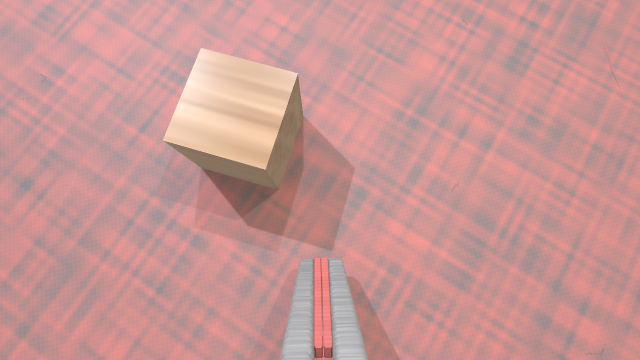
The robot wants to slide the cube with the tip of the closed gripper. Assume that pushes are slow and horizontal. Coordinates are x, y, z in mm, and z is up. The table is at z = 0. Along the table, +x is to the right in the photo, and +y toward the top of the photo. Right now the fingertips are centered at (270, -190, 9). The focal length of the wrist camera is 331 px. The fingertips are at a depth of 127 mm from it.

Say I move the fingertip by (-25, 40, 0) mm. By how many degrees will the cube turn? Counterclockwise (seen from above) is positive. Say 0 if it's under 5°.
0
